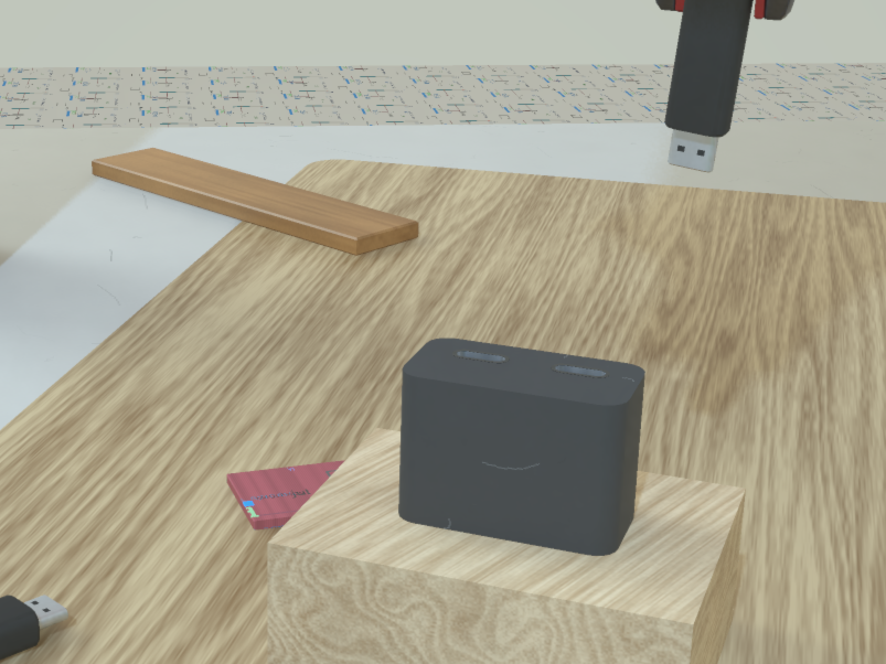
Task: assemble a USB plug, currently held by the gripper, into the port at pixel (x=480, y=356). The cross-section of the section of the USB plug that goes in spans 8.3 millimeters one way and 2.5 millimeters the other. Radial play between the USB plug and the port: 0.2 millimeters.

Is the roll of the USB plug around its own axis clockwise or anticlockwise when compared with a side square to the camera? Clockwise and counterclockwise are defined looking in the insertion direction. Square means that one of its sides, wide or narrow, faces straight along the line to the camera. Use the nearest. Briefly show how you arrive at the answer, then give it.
Across its bottom, its midline runs from (667, 162) to (712, 172)
Square to the camera, that would run from (666, 163) to (713, 170)
So it's rolled about 14° clockwise
So: clockwise
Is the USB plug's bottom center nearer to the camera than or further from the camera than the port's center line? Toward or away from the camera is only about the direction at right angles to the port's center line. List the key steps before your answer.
Bottom at (689, 167), port at (480, 356)
Gap along the axis ≈ 29.4 mm
Pushed straight in, it lands at (676, 322)
Its miss has a component of 46.2 px further from the camera
Scale that way ≈ 1.9 px/mm
Offset = 46.2 / 1.9 = 24.3 mm
So: further
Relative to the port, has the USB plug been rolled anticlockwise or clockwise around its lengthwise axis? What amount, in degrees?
clockwise, 6°
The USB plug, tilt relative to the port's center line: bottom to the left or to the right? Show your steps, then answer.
Bottom at (689, 167)
20 mm back along its center line: (709, 56)
If it were straight, that would be at (699, 55)
The difference has a component of 9.8 px to the right
At about 5.84 px/mm, that's 9.8 / 5.84 = 1.7 mm
Its top leans asin(1.7 / 20) = 5° that way, so its bottom points to the left
So: left
